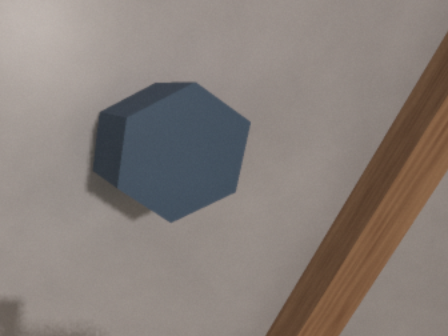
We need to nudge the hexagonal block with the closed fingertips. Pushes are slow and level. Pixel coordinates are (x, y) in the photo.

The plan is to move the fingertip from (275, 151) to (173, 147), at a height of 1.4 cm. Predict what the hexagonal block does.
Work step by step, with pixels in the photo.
In the photo, it goes mostly left.
The center of mass is at (162, 149). Projected to the push's height, it's at (158, 147).
The push's line passes through the center of mass.
Pushing left, through the center of mass, slides it with almost no turn.
Answer: It slides along with almost no turn.
